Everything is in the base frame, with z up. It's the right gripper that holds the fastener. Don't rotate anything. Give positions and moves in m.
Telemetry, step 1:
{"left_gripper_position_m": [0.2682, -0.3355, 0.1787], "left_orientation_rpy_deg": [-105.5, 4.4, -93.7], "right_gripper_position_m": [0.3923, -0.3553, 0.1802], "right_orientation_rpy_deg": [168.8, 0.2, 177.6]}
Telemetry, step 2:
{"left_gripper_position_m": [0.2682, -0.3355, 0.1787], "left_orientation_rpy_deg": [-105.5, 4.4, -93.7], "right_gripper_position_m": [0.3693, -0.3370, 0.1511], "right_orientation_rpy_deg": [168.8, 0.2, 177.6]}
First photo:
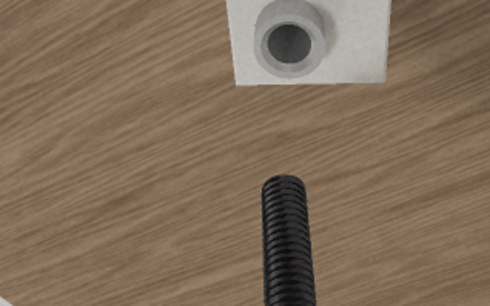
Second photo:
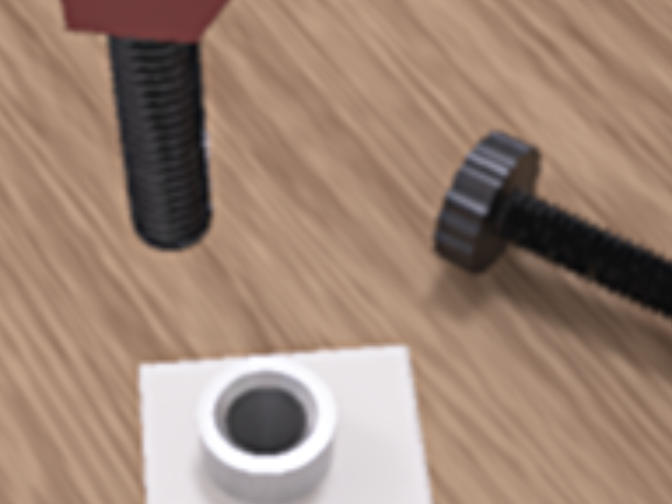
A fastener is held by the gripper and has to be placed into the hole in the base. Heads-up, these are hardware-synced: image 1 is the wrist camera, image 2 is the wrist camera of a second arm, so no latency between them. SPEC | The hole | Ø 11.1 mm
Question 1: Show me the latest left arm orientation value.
[-105.5, 4.4, -93.7]
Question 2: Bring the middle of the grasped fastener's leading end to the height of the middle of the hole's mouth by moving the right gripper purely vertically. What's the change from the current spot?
[0.0000, 0.0000, -0.0416]
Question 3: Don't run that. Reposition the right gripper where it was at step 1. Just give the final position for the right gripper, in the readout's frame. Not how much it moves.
[0.3923, -0.3553, 0.1802]
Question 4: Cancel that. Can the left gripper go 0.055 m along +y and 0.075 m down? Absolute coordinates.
[0.2682, -0.2805, 0.1037]
